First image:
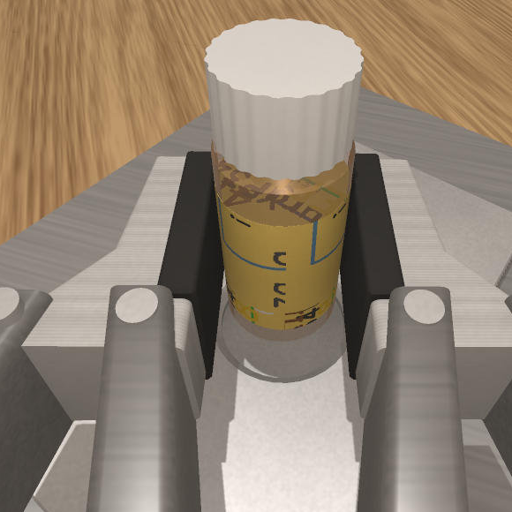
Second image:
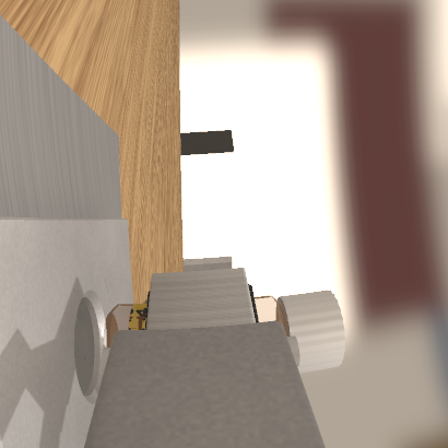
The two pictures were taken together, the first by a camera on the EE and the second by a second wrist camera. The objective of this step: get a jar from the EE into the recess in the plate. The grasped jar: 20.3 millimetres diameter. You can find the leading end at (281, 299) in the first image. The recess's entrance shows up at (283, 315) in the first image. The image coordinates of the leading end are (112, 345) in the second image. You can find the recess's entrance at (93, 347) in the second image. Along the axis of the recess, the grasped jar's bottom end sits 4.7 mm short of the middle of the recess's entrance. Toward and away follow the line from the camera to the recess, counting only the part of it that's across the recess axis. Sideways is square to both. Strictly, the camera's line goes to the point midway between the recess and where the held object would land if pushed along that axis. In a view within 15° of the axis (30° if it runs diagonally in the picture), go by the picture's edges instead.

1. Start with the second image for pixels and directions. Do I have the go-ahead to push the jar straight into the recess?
Yes. It's lined up and straight, so slide it straight in.
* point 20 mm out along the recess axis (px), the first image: (284, 250)
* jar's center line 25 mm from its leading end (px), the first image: (282, 208)
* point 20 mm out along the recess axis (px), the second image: (176, 346)
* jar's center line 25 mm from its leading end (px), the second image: (218, 342)
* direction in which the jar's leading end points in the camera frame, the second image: [-1.00, 0.06, -0.04]
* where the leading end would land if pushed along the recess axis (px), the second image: (93, 344)
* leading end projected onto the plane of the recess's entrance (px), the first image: (281, 313)
